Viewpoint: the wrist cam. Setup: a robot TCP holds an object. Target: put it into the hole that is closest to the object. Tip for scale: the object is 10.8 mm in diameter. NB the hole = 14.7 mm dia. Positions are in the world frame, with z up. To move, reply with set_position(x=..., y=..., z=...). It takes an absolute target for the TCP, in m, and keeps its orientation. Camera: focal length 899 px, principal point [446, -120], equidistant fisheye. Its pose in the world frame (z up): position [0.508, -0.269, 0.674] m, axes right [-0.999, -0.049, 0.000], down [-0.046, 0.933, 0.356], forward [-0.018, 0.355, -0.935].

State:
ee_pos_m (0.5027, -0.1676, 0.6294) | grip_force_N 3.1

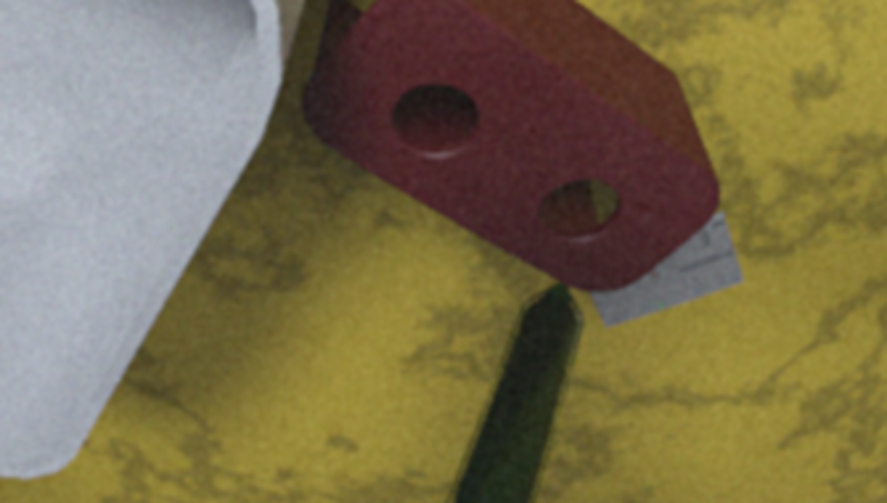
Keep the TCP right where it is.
set_position(x=0.5027, y=-0.1676, z=0.6294)
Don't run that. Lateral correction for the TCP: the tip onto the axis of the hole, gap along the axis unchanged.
set_position(x=0.4976, y=-0.1709, z=0.6294)
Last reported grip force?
3.1 N
